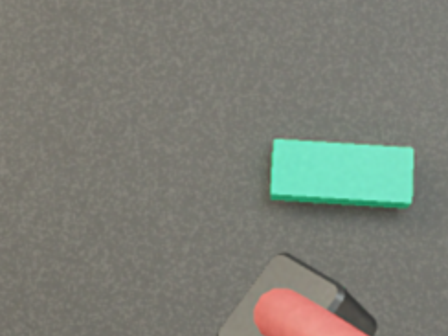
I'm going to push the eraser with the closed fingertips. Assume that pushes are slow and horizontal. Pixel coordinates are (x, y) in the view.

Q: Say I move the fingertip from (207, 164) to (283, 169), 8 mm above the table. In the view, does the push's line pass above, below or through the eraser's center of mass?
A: Through it

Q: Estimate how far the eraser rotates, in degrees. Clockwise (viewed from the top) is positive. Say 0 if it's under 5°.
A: 0
